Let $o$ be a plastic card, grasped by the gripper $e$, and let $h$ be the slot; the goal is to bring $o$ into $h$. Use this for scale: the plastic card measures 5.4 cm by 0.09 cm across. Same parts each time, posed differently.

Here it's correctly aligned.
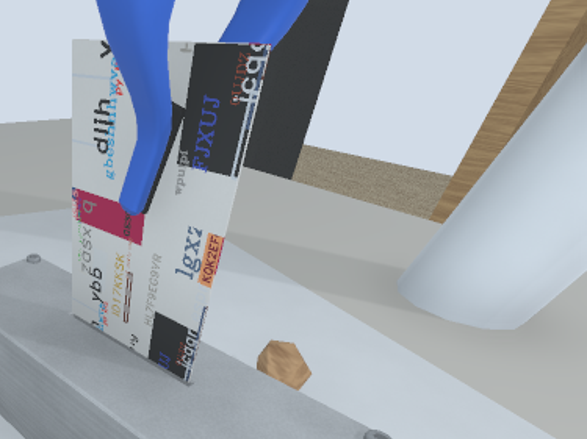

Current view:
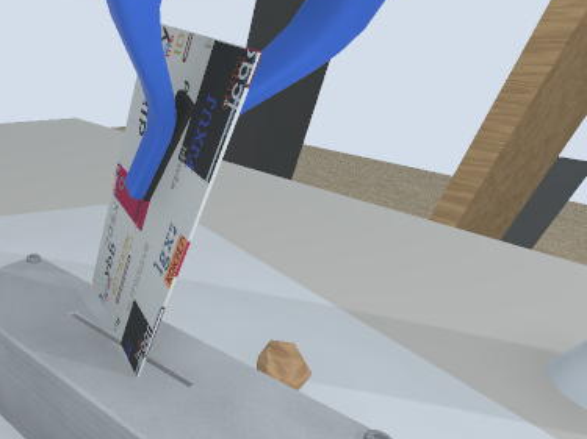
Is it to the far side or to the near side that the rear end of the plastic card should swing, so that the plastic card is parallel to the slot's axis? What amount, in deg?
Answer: far side, 3 degrees
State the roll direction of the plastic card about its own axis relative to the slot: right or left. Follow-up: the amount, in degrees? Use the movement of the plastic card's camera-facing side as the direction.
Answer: left, 29 degrees
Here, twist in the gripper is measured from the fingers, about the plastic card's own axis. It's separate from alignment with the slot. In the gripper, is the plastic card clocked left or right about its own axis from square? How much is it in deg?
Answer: left, 7 degrees

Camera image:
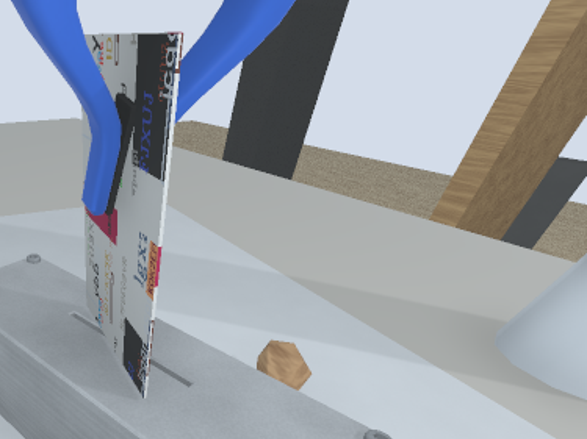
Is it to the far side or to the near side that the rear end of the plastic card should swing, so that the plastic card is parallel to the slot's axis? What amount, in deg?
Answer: far side, 1 degree
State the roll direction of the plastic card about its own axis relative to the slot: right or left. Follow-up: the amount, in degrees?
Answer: left, 26 degrees
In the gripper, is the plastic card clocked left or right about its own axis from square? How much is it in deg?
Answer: left, 12 degrees

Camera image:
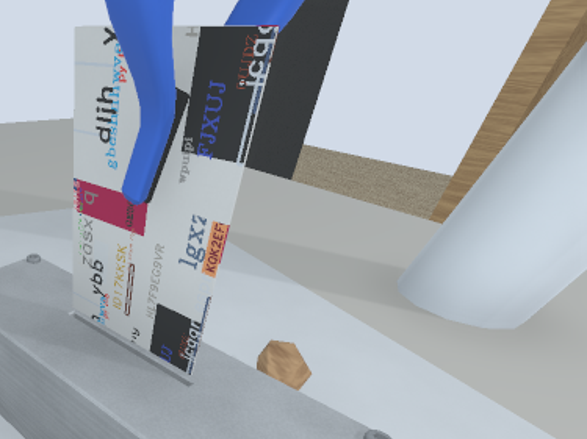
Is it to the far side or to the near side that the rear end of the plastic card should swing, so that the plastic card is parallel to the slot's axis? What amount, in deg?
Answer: near side, 1 degree
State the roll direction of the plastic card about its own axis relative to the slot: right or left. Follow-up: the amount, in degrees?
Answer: right, 1 degree
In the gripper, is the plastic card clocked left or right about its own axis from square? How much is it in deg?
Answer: right, 1 degree

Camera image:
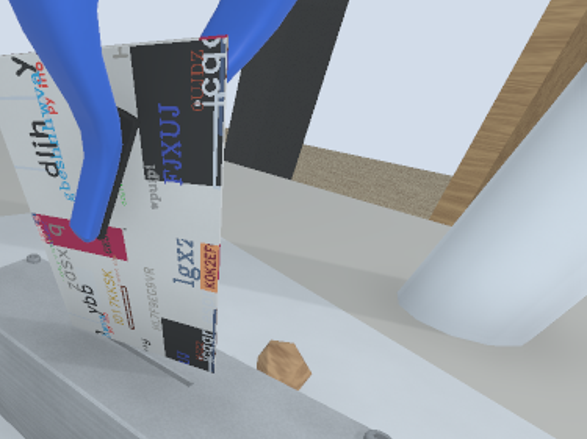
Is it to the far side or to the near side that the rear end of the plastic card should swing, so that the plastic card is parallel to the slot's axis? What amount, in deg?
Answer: far side, 14 degrees
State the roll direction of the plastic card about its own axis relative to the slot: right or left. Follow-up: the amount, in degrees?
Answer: right, 12 degrees
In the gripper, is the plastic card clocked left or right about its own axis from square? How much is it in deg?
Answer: right, 12 degrees

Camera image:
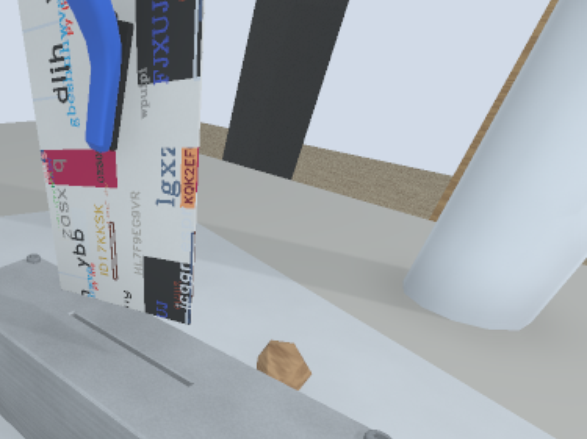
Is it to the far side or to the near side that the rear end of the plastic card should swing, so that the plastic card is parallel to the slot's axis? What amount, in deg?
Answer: near side, 5 degrees
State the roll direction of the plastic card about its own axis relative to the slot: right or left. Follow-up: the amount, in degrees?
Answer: right, 5 degrees
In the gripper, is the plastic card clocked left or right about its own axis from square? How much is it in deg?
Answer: right, 5 degrees

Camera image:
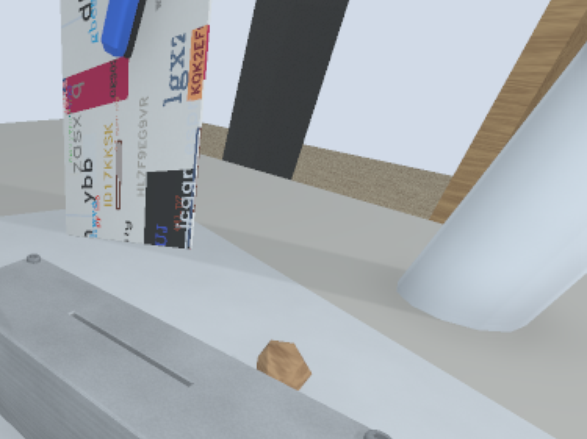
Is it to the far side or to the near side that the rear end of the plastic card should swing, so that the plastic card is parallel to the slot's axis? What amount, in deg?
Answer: near side, 17 degrees
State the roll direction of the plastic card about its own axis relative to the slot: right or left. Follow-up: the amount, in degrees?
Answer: left, 5 degrees
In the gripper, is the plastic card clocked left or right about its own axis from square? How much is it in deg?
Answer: 0 degrees

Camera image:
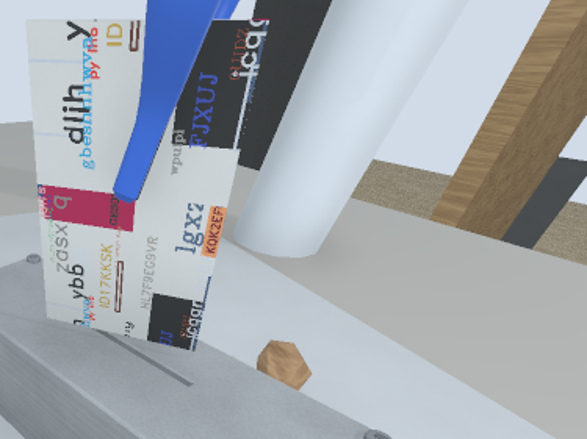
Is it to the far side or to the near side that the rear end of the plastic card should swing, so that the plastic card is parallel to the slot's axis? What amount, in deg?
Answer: far side, 1 degree
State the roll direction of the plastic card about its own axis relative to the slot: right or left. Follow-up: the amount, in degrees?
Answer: right, 25 degrees
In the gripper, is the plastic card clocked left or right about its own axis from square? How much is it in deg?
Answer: left, 2 degrees
